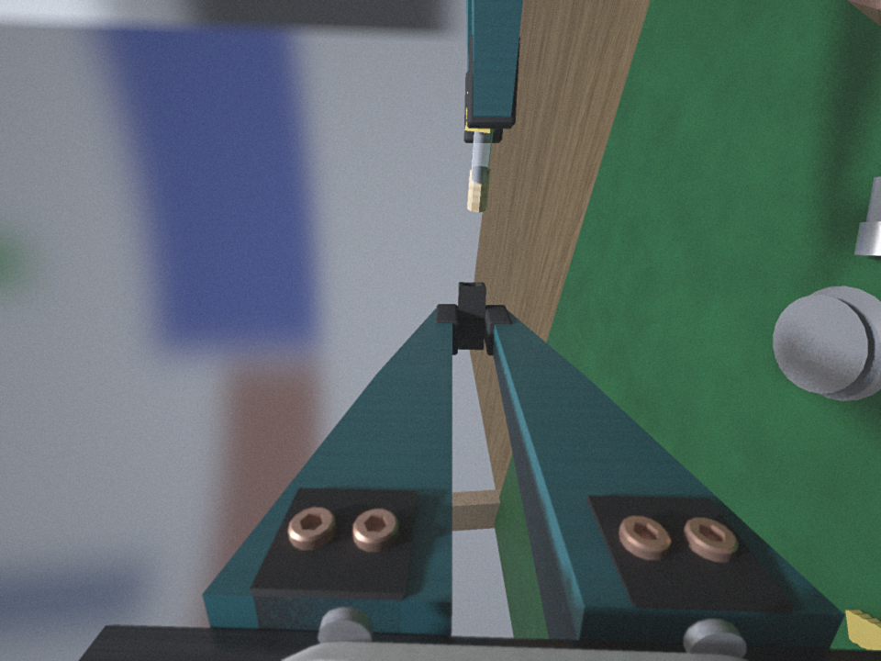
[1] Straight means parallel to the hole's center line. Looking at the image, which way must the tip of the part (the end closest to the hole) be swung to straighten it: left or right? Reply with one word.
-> right
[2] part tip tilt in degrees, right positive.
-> -3
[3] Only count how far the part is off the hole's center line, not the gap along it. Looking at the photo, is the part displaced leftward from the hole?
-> No
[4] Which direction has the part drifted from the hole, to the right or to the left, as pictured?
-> It has drifted to the right.
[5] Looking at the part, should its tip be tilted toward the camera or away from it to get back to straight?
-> toward
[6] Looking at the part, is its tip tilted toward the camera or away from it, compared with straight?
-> away
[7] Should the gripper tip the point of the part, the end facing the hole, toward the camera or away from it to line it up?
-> Toward the camera
